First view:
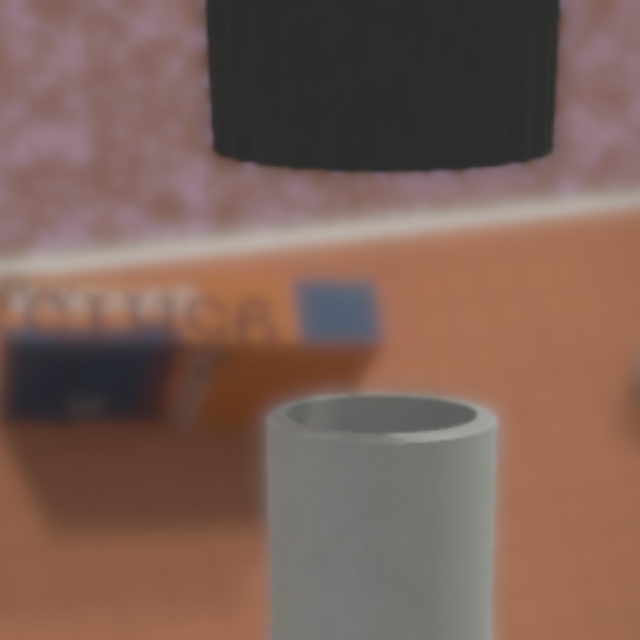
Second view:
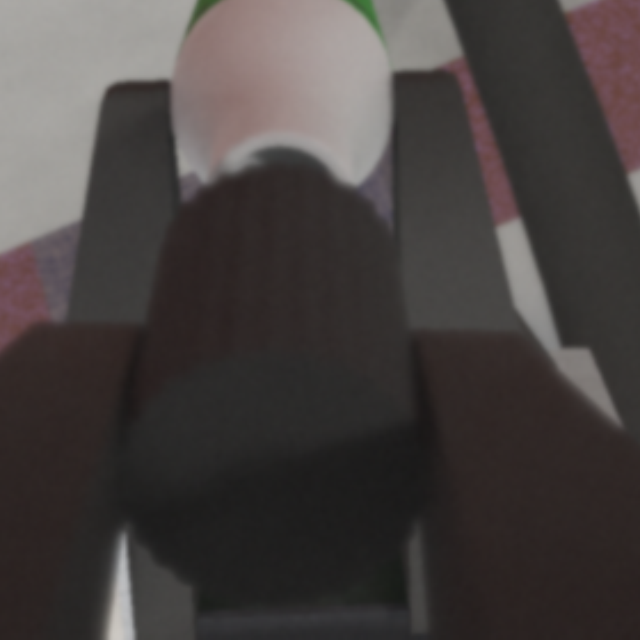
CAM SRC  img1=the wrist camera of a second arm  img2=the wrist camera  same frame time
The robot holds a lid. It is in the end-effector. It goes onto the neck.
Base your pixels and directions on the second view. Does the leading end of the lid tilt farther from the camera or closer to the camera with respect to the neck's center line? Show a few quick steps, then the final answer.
Leading end at [278, 271]
20 mm back along its center line: [274, 454]
If it were straight, that would be at [275, 418]
The difference has a component of 37.0 px farther from the camera
At about 16.66 px/mm, that's 37.0 / 16.66 = 2.2 mm
Its back end leans asin(2.2 / 20) = 6° that way, so its leading end points closer to the camera
So: Closer

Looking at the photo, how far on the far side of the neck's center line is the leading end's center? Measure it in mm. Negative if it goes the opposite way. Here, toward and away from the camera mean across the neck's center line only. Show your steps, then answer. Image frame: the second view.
The second view: leading end at [278, 271], neck at [280, 205]
The first view: leading end at [383, 148], neck at [381, 412]
Let g be the gap along the axis, d the offset away from the second view's camera, and s the offset to the right in the second view
s ≈ 0.0 mm
In the second view it looks 4.4 mm out along the axis: 0.35 g + 0.94 d = 4.4
In the first view it looks 12.6 mm out along the axis: 0.98 g - 0.2 d - 0.01 s = 12.6
Solving: g = 12.8 mm, d = -0.1 mm
So: -0.1
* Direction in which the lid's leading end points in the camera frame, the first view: [0.00, 0.91, 0.42]
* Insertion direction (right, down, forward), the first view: [-0.01, 0.95, 0.31]
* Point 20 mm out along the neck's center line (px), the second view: [277, 315]
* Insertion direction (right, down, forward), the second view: [-0.02, -0.26, 0.96]
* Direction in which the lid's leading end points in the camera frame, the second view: [-0.01, -0.37, 0.93]
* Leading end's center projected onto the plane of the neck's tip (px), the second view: [280, 205]
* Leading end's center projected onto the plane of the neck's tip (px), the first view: [382, 412]
